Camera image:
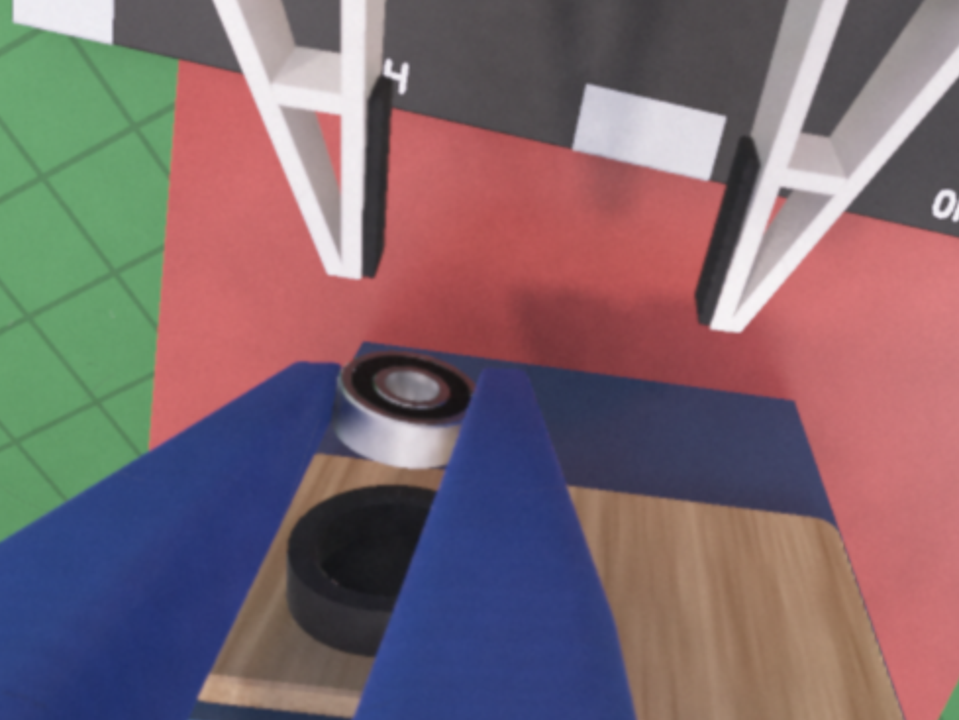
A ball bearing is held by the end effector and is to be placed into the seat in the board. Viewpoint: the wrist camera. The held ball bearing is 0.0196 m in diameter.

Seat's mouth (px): (393, 542)
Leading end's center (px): (402, 425)
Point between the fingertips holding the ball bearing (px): (412, 381)
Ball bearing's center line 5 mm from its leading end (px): (410, 395)
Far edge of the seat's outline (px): (396, 498)
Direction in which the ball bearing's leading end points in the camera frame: [-0.29, 0.88, 0.38]
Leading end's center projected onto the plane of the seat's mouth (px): (396, 511)
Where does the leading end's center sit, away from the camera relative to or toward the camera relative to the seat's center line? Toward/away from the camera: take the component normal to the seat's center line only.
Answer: Away
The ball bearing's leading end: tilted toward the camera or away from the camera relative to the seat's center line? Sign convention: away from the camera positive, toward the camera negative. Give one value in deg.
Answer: +2
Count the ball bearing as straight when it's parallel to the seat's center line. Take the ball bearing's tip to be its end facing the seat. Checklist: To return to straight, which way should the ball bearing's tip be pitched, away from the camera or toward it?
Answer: The tip should be pitched 2° toward the camera.
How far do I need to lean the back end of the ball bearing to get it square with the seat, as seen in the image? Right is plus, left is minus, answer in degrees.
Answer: -8°
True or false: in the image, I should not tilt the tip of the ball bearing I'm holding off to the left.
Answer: True
